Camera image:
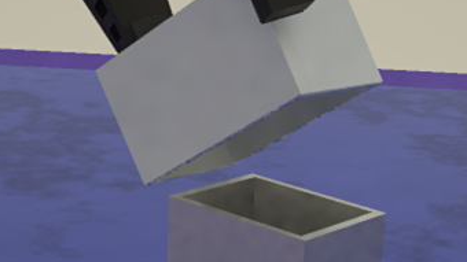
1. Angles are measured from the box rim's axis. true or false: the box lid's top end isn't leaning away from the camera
false

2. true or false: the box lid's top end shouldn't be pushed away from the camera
true

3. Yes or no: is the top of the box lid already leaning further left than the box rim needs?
yes

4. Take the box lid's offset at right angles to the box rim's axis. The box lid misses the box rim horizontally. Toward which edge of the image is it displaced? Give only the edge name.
left

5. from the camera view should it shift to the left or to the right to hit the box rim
to the right
